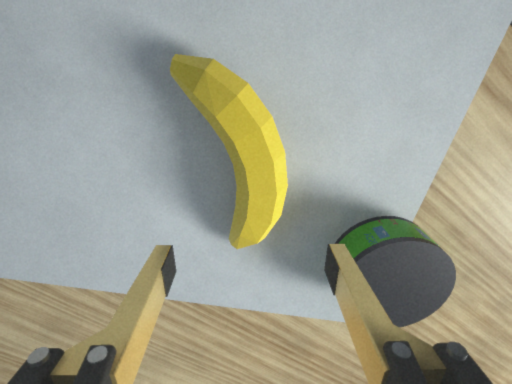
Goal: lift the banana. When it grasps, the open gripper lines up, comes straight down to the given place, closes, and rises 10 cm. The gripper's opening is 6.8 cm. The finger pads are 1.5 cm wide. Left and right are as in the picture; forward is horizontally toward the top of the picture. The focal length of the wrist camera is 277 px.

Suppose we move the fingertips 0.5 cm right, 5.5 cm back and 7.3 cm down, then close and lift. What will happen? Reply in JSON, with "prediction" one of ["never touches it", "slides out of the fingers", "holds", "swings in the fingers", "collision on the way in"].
{"prediction": "never touches it"}

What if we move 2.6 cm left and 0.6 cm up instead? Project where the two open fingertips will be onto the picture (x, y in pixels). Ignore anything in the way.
(110, 268) and (270, 267)

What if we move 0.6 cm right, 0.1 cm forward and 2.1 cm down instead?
(195, 231) and (326, 230)
